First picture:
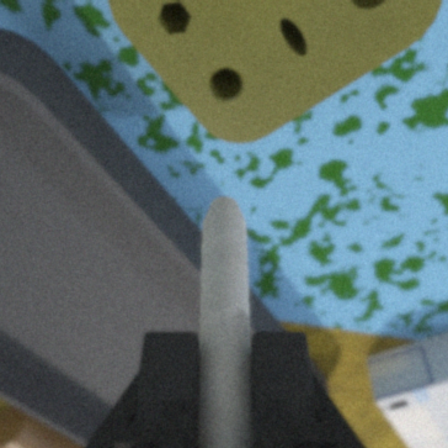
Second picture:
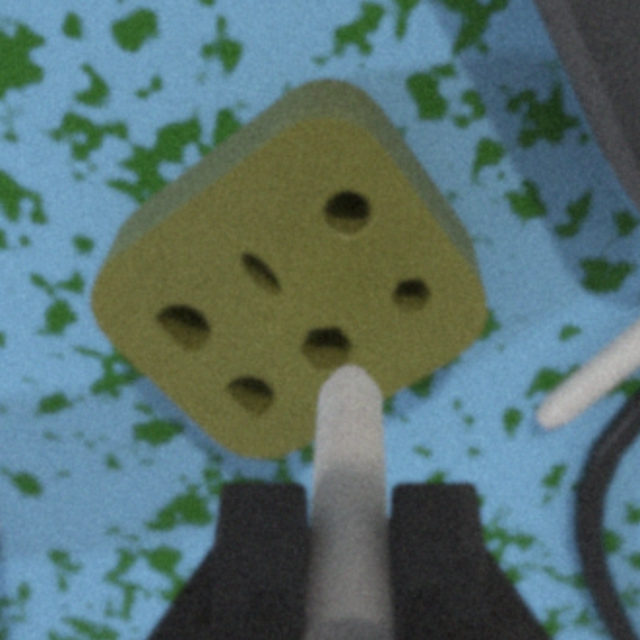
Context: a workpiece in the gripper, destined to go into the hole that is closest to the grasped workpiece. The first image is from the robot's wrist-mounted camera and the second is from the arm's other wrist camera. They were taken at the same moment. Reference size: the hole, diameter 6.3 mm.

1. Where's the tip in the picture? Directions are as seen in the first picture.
(224, 206)
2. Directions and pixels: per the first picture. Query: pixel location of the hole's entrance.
(226, 84)
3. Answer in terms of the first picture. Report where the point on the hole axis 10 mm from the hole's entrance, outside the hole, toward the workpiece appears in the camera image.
(226, 112)
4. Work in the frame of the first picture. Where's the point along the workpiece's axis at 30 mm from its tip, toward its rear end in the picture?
(225, 400)
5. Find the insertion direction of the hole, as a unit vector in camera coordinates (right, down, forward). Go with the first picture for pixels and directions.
[0.00, -0.75, 0.66]
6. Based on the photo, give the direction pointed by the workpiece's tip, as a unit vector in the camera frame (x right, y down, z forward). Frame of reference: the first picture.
[0.00, -0.82, 0.57]
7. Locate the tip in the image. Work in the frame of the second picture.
(350, 383)
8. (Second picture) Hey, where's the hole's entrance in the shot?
(347, 214)
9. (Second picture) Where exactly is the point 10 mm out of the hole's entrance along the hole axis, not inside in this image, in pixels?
(347, 248)
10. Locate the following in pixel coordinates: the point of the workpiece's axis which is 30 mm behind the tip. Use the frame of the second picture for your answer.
(349, 581)
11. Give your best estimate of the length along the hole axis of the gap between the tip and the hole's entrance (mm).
37.3 mm
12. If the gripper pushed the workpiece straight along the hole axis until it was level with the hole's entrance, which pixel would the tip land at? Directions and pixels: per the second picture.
(351, 223)
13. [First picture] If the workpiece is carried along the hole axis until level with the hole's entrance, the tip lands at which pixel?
(223, 78)
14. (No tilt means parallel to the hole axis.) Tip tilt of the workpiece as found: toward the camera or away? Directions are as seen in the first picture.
As found, the tip is tilted 7° toward the camera.
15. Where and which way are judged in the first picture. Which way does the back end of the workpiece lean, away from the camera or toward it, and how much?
Away from the camera, 7 degrees.
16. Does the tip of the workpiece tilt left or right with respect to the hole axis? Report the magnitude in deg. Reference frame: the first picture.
0°
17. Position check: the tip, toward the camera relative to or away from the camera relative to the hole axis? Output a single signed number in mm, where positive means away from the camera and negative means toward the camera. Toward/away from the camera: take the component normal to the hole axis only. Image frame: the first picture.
-1.2
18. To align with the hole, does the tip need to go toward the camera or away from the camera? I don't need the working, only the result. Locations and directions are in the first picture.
Away
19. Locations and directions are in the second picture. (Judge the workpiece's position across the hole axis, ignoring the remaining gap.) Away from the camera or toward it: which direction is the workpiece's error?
Away from the camera.
